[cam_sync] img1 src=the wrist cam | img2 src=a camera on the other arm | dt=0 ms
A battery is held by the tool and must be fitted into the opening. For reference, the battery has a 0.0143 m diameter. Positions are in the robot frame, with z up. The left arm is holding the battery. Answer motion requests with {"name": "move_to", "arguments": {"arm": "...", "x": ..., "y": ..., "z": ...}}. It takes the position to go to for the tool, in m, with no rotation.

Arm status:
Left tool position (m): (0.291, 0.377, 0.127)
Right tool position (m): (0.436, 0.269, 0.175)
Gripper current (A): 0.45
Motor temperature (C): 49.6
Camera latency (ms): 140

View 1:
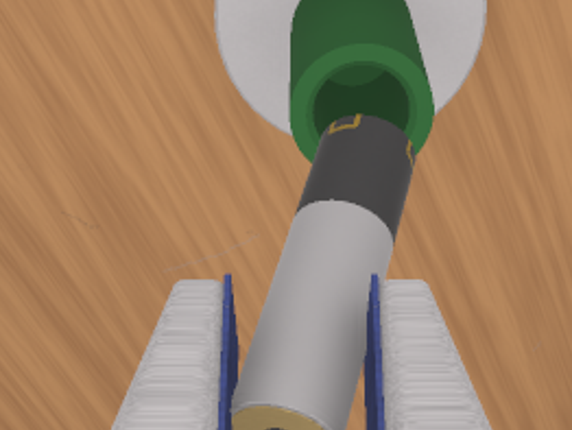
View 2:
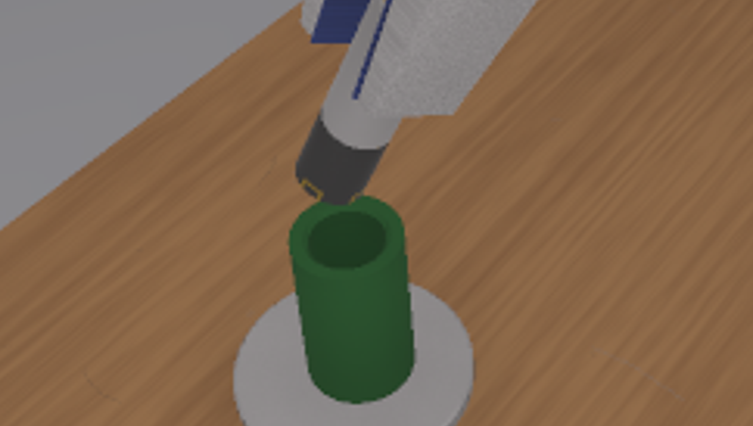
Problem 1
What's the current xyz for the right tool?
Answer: (0.436, 0.269, 0.175)
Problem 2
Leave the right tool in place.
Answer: {"name": "move_to", "arguments": {"arm": "right", "x": 0.436, "y": 0.269, "z": 0.175}}
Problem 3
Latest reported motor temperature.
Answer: 49.6 C
